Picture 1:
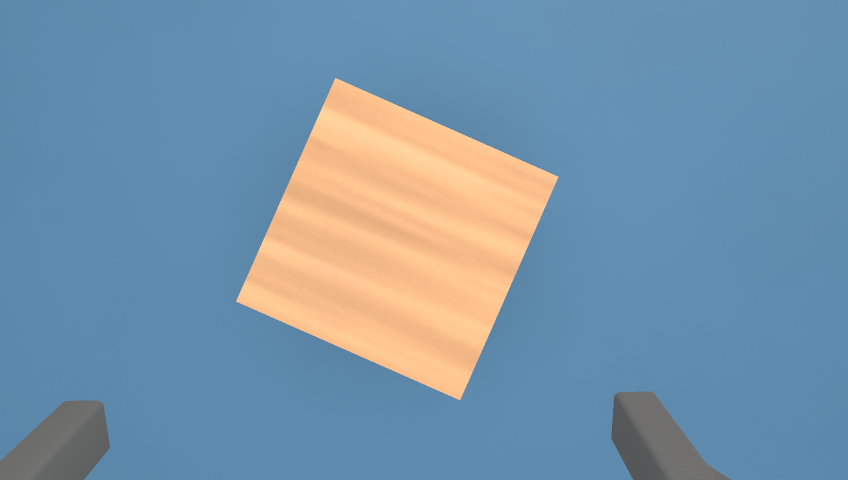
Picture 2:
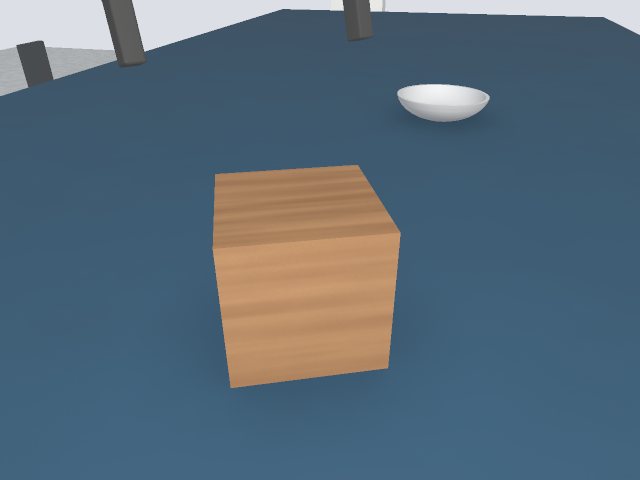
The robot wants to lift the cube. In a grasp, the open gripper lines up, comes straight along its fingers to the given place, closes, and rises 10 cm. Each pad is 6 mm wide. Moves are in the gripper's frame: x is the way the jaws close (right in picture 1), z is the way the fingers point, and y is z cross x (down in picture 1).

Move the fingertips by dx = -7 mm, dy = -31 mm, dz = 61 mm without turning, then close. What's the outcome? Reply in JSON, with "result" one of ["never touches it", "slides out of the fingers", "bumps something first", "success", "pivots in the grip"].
{"result": "bumps something first"}

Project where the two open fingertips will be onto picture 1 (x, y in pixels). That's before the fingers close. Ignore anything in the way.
[178, 179] and [519, 175]

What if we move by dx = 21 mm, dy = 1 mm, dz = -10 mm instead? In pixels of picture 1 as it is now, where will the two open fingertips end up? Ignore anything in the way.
[215, 464] and [767, 455]
